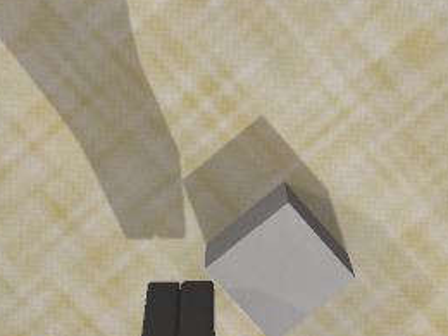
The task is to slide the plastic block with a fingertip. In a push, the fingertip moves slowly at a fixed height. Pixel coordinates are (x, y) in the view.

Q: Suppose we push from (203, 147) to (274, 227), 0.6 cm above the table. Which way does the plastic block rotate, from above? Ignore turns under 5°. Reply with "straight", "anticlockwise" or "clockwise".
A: clockwise
